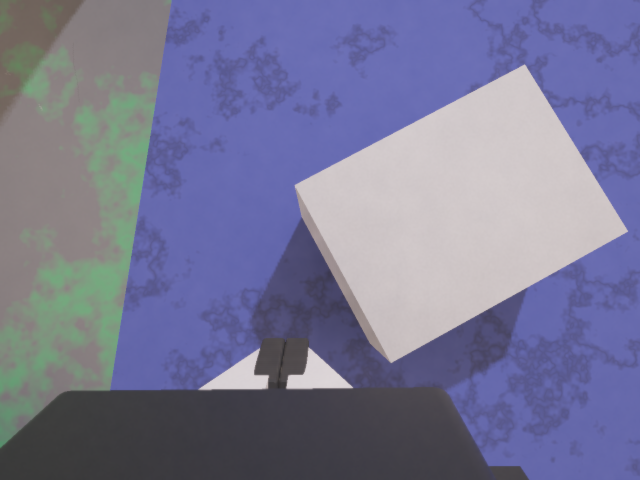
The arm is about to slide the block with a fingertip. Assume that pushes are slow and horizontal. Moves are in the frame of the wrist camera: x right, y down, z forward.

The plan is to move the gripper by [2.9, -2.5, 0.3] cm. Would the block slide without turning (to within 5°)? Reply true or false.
true
